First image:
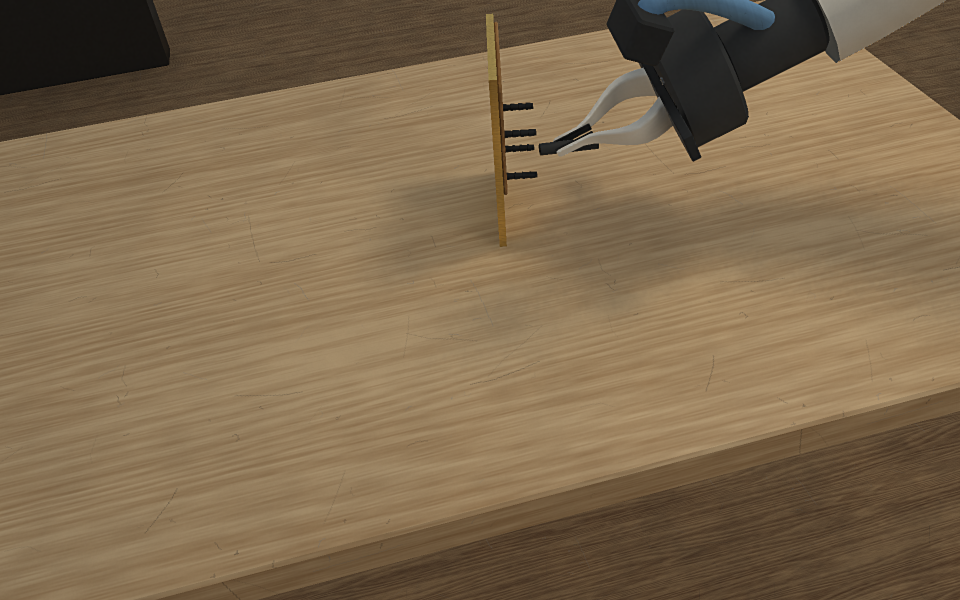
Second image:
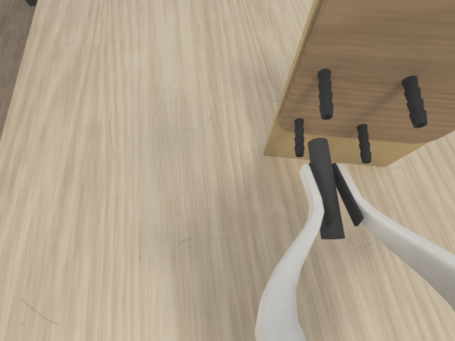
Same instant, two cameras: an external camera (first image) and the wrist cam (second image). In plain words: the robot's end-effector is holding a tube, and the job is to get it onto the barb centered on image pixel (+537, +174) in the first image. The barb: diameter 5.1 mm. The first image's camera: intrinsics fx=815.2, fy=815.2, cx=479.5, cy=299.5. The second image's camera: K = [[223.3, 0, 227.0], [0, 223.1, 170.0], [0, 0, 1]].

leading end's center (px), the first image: (539, 149)
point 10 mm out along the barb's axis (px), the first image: (551, 173)
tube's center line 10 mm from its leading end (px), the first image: (554, 147)
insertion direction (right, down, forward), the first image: [-1.00, 0.06, 0.04]
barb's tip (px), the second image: (299, 155)
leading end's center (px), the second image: (317, 141)
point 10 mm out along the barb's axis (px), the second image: (299, 173)
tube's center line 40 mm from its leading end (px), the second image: (332, 238)
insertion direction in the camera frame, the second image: [0.10, -0.93, 0.36]
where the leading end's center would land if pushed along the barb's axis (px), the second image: (317, 137)
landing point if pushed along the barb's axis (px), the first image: (536, 149)

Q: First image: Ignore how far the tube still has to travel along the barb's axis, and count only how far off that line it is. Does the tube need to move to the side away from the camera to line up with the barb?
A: Yes

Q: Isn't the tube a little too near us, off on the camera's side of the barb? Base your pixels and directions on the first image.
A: Yes
